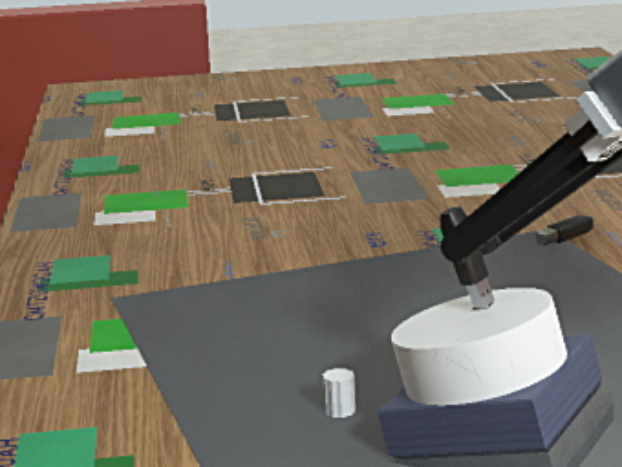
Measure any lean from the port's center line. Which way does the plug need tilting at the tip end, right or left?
Left
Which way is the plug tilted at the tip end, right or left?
Right
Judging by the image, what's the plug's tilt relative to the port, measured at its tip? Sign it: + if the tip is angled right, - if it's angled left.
4.3°
